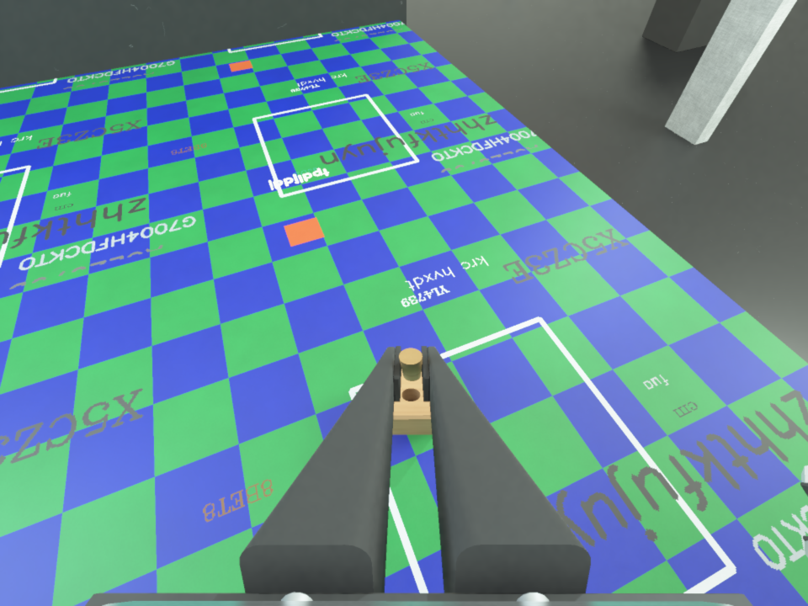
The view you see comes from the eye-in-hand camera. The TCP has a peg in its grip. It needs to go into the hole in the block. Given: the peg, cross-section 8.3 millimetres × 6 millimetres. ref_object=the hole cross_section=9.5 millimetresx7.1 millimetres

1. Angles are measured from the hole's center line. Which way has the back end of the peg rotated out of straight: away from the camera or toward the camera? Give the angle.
Toward the camera, 18.0°

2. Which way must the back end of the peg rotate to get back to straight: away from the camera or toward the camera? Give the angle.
Away from the camera, 18.0°

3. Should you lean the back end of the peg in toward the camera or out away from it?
away
